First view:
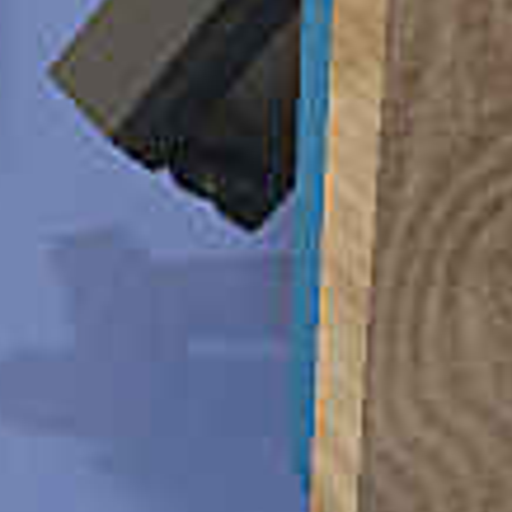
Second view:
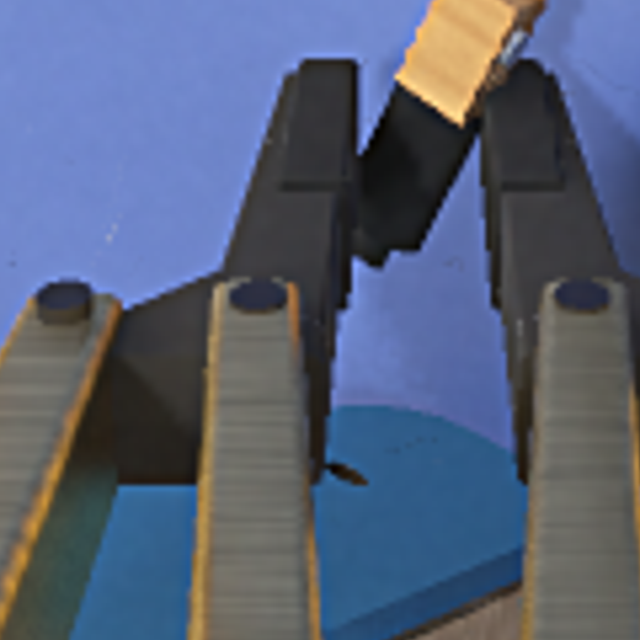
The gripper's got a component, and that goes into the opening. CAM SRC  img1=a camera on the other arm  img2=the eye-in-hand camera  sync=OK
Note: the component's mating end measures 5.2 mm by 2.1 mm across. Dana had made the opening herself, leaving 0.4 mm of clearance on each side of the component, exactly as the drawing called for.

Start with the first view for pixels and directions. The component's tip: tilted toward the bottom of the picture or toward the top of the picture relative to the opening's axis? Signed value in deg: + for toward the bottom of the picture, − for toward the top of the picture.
15
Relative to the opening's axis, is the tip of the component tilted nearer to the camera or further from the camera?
Nearer
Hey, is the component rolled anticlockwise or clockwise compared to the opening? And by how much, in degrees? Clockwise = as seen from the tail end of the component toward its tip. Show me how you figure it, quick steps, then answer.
Across its tip, its midline runs from [209, 194] to [256, 200]
Matched to the opening, that would run from [208, 200] to [257, 194]
So it's rolled about 16° anticlockwise
Answer: Anticlockwise, 16 deg
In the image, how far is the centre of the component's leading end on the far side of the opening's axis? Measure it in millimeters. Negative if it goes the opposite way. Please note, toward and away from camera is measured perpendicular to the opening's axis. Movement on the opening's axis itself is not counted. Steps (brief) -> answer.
The first view: tip at [233, 197], opening at [403, 317]
The second view: tip at [363, 257], opening at [346, 473]
Let g be the gap along the axis, d the offset away from the first view's camera, and s the offset downward in the first view
s ≈ 0.9 mm
In the first view it looks 20.6 mm out along the axis: 0.79 g - 0.62 d = 20.6
In the second view it looks -1.5 mm across the axis (right is positive): 1.0 d - 0.07 s = -1.5
Solving: g = 24.9 mm, d = -1.4 mm
Answer: -1.4
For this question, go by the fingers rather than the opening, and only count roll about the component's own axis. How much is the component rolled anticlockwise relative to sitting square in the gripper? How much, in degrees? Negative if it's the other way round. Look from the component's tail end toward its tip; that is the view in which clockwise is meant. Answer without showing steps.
-32
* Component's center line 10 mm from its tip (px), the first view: [207, 145]
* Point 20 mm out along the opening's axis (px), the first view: [276, 219]
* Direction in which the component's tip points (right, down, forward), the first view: [0.31, 0.71, -0.64]
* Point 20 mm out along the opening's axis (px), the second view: [370, 304]
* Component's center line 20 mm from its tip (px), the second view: [435, 113]
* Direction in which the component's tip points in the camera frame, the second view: [-0.40, 0.85, 0.35]
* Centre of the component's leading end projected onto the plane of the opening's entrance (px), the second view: [333, 468]
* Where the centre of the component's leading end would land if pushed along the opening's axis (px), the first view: [390, 319]
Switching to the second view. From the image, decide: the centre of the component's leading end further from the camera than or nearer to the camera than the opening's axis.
Further
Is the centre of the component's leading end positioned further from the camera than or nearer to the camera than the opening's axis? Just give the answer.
Further
